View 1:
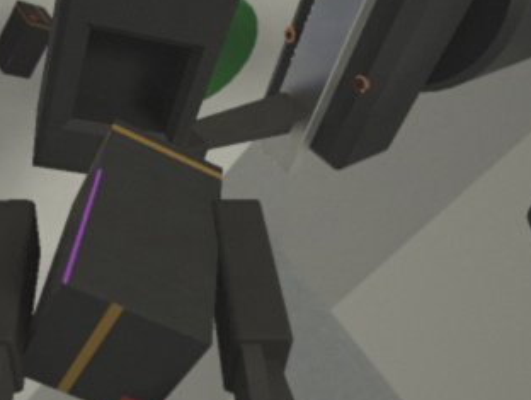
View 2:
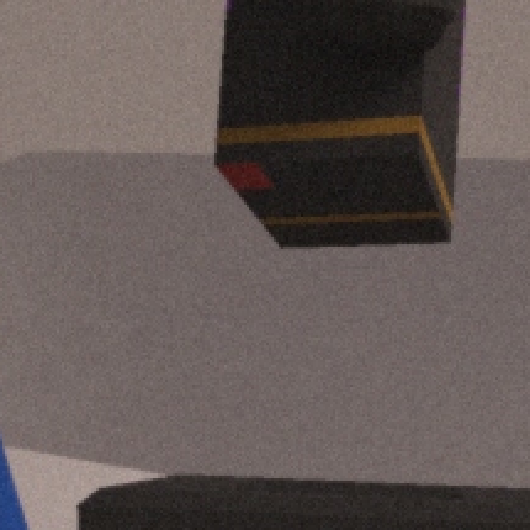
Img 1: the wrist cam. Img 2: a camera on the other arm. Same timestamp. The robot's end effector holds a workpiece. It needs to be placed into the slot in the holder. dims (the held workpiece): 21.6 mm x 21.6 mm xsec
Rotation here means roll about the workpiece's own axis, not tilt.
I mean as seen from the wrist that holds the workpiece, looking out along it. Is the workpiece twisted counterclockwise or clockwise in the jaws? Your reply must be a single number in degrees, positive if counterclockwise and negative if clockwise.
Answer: -24

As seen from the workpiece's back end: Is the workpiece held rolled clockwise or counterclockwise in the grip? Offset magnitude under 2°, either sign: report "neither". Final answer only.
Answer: clockwise

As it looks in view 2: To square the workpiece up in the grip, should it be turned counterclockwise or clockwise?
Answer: clockwise
